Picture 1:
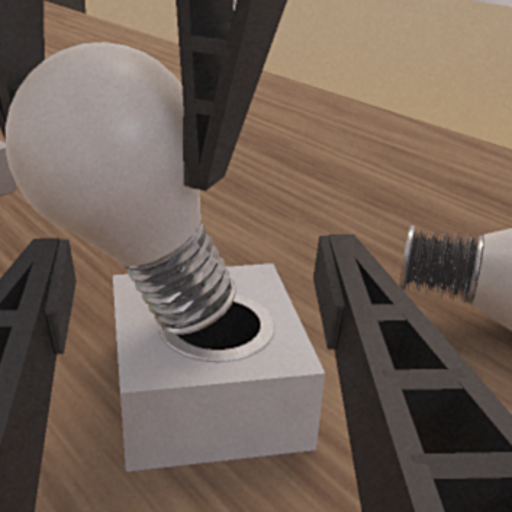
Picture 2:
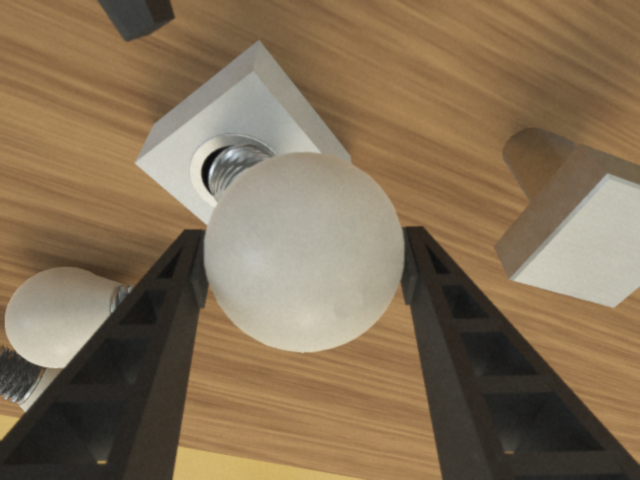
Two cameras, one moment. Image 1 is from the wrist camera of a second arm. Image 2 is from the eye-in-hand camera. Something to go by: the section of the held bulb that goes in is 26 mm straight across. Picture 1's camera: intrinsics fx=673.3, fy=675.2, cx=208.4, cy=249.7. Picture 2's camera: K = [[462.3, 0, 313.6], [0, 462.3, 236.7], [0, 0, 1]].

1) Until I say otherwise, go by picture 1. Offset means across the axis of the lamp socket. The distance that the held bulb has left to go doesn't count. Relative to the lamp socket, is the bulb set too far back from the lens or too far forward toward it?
Too far forward toward the lens, 2.9 mm.

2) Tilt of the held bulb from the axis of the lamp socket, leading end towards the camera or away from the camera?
away

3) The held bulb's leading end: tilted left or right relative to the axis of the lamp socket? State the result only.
right

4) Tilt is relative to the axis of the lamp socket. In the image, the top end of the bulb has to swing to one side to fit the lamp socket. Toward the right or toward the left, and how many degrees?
Toward the right, 25.2°
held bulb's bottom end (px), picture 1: (198, 306)
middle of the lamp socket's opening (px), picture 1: (216, 323)
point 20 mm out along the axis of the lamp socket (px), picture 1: (217, 266)
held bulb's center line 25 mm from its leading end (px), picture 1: (159, 238)
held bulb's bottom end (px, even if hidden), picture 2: (244, 177)
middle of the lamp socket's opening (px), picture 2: (237, 177)
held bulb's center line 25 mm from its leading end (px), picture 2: (266, 204)
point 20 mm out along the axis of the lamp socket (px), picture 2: (231, 210)
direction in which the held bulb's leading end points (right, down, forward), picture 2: [-0.39, -0.43, 0.81]
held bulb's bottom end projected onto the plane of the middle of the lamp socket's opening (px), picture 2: (246, 165)
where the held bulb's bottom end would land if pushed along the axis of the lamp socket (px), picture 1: (198, 328)

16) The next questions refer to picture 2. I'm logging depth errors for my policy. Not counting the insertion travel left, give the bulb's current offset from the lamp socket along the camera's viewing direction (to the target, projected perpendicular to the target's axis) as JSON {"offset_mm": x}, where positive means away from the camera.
{"offset_mm": -5.9}

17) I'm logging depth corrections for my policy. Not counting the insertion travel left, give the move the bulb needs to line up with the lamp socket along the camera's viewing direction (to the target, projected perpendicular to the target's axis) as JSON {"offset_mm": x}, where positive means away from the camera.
{"offset_mm": 5.9}

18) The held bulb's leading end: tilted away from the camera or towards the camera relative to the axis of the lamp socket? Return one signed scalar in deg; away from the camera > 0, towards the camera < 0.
18.1

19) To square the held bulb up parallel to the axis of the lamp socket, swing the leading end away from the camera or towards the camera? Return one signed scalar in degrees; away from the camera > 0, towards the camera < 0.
-18.1
